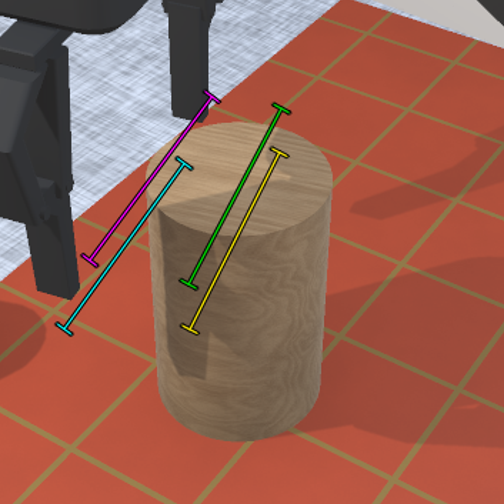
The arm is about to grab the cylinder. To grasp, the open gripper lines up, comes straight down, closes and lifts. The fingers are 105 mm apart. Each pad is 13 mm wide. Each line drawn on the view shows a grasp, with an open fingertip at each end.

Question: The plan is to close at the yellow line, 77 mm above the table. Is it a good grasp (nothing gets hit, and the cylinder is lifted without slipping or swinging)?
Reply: Yes
